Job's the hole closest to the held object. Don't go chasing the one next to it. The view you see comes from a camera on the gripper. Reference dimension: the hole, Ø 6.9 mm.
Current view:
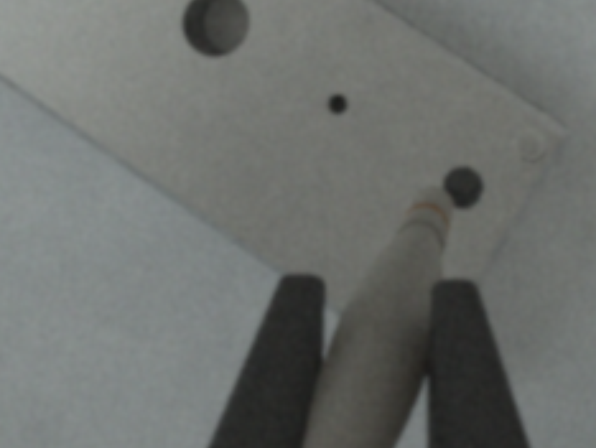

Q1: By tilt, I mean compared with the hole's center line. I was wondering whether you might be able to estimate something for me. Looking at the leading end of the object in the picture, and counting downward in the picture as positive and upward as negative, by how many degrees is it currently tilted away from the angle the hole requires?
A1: -2°
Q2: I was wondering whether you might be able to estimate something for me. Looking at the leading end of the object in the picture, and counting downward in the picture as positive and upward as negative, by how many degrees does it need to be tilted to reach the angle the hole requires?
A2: +2°
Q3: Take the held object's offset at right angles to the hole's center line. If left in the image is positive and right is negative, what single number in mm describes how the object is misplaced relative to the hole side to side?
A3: +5 mm
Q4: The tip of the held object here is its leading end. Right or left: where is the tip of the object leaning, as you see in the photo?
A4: right
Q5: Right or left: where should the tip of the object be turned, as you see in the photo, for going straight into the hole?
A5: left
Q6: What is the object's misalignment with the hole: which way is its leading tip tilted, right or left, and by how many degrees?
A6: Right, 4 degrees
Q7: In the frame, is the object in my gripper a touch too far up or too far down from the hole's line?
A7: up
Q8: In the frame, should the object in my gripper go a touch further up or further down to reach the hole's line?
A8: down
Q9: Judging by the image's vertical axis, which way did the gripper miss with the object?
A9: Up
